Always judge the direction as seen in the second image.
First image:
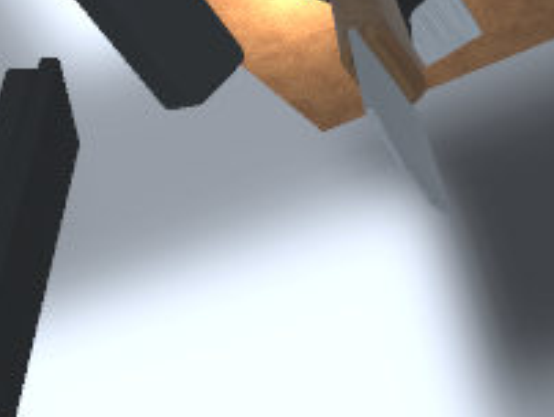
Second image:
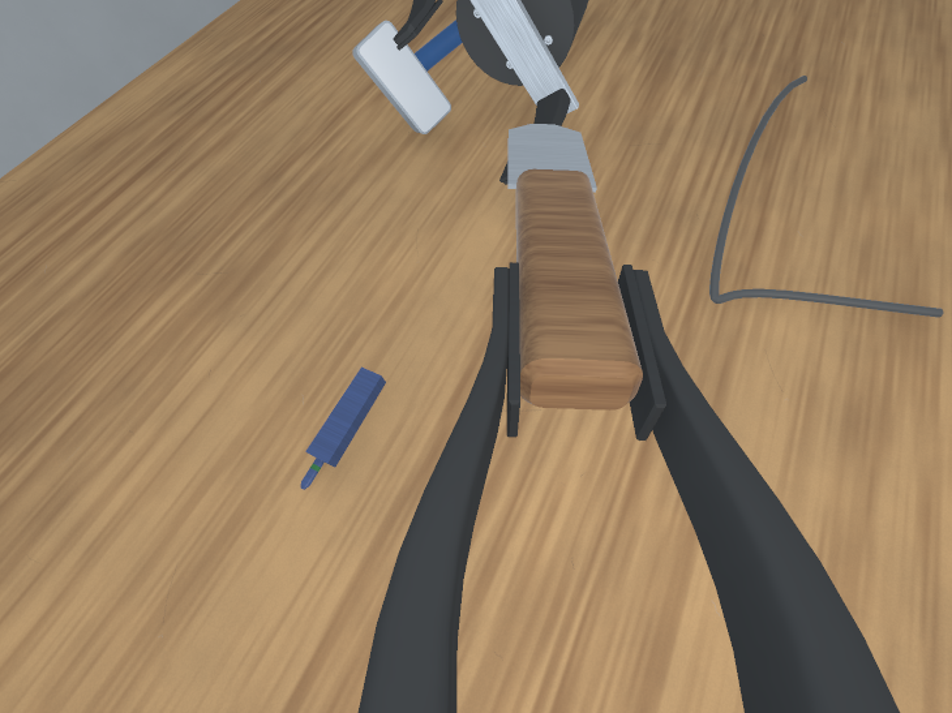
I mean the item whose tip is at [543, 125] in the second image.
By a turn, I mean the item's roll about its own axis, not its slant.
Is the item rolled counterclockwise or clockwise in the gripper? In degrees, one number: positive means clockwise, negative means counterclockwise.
+1
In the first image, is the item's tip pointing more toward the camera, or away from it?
Toward
